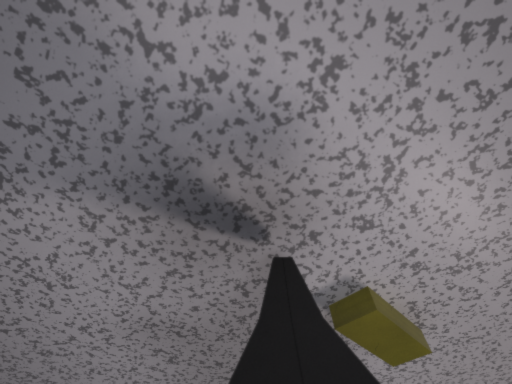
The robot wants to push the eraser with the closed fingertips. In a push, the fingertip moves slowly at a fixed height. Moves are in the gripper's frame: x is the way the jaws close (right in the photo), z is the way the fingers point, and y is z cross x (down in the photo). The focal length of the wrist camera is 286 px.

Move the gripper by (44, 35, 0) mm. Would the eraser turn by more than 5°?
Yes.

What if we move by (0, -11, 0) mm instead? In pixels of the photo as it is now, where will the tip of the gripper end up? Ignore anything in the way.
(283, 241)

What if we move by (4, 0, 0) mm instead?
(292, 261)
